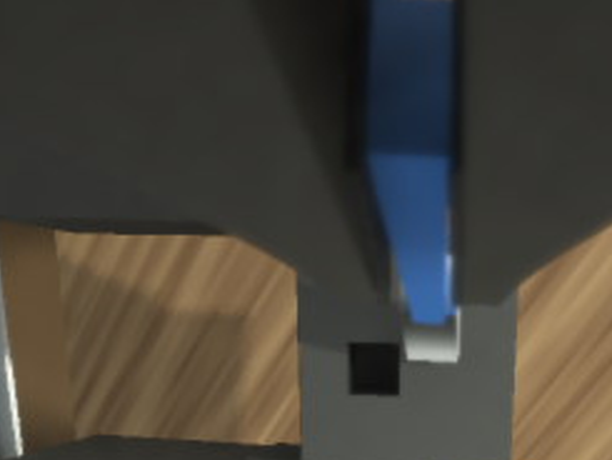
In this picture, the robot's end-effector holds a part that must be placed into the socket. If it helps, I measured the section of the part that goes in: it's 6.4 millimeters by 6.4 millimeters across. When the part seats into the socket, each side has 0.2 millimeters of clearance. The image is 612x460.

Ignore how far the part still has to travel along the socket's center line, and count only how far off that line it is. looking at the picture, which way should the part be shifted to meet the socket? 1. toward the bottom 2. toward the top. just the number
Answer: 1
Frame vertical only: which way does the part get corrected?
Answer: Toward the bottom
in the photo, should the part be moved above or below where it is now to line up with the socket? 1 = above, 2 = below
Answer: 2
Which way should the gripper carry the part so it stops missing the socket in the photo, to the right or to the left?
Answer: It should carry it to the left.
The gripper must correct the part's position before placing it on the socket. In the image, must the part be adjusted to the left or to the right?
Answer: To the left
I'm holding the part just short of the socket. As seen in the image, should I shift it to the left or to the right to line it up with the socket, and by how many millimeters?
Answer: To the left, 8.0 mm
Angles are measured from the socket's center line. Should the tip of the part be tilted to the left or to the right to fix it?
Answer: The tip should be tilted to the left.
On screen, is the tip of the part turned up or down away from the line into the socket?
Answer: down
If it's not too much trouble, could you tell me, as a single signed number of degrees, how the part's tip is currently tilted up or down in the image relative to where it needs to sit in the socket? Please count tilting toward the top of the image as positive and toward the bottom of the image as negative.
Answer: -18°
